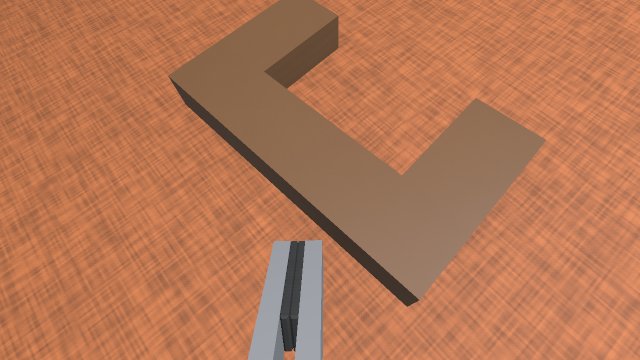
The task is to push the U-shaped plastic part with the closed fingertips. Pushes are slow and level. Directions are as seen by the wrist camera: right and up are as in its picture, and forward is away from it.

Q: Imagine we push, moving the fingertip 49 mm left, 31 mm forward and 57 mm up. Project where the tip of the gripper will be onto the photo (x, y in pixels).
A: (179, 94)

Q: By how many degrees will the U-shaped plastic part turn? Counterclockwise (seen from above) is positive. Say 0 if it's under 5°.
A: 0
